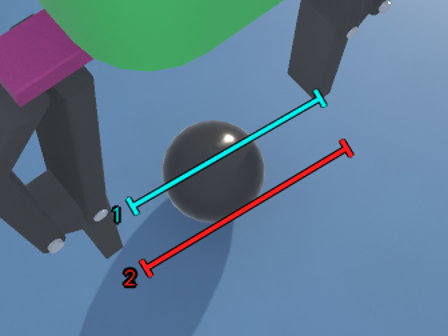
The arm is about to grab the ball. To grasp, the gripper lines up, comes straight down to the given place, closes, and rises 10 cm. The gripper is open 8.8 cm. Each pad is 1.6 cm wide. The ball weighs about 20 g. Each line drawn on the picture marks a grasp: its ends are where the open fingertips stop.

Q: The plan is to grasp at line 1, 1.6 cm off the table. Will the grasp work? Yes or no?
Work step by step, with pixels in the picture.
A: Open fingertips: [132, 206] and [320, 98]
Way in: clear.
The fingers overlap it by 2.3 cm from their tips.
Width at the pads: 3.9 cm
Once gripped, the pads press on it head-on.
Weight: about 20 g
Center of mass: [213, 171], 0.6 cm horizontally from the middle of where it's gripped
The pads can hold that.
Answer: Yes
